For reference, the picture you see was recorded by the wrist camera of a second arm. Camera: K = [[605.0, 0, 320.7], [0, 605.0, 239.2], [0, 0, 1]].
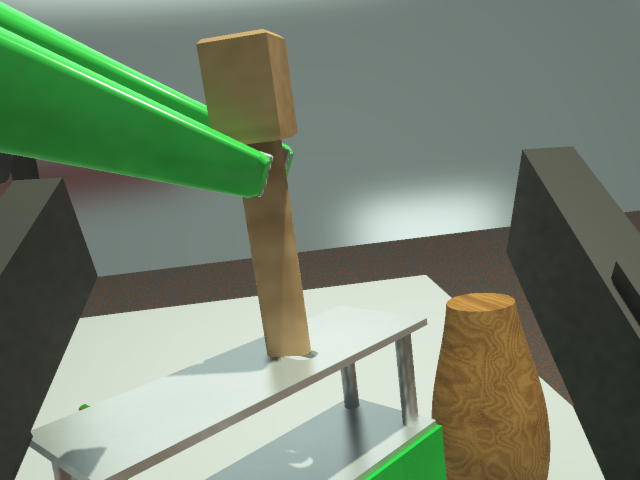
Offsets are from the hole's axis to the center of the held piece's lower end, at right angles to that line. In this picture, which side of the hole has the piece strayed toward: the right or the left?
It has strayed toward the left.

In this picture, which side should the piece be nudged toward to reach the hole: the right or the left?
It should be nudged toward the right.

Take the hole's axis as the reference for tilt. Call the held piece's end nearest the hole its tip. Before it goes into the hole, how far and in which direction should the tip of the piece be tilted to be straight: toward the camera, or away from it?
3° toward the camera

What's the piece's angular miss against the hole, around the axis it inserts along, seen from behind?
32 degrees counterclockwise

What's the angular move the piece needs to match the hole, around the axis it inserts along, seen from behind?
32 degrees clockwise
